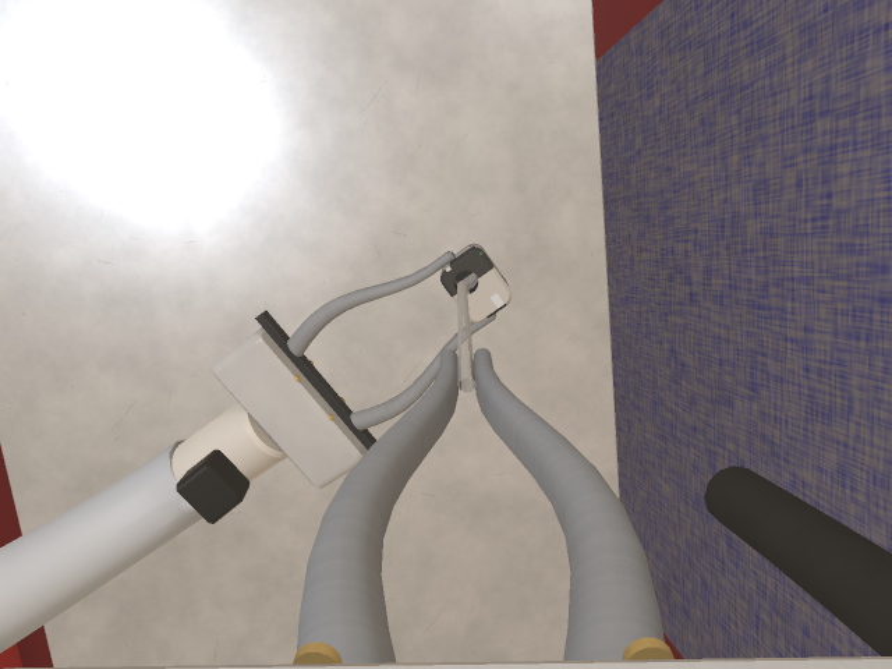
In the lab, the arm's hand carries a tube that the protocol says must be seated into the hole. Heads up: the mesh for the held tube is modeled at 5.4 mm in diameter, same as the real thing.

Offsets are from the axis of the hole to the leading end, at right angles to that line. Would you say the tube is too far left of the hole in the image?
Yes
